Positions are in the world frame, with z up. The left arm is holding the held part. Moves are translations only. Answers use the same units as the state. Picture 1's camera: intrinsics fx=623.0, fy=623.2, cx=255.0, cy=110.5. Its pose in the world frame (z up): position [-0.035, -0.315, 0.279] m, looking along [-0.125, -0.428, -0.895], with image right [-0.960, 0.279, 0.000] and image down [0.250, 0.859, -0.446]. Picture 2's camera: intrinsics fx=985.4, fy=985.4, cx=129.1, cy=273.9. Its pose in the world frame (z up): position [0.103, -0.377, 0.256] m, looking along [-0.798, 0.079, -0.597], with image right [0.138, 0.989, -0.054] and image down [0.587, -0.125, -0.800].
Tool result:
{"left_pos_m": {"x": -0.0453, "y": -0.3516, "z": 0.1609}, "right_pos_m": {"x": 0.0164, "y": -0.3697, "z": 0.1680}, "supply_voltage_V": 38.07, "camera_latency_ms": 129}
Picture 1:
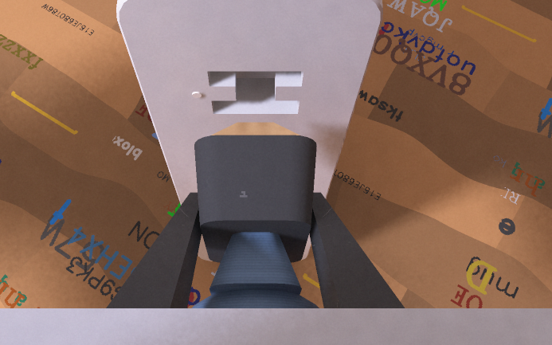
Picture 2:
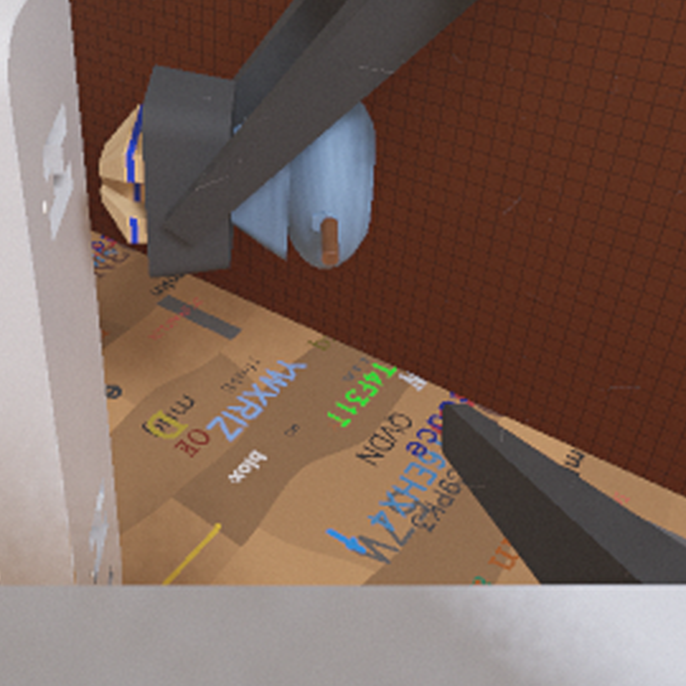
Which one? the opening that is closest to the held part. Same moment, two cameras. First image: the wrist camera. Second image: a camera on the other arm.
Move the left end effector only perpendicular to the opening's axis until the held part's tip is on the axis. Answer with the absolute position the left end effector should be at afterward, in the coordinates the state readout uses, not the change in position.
{"x": -0.0453, "y": -0.3516, "z": 0.1609}
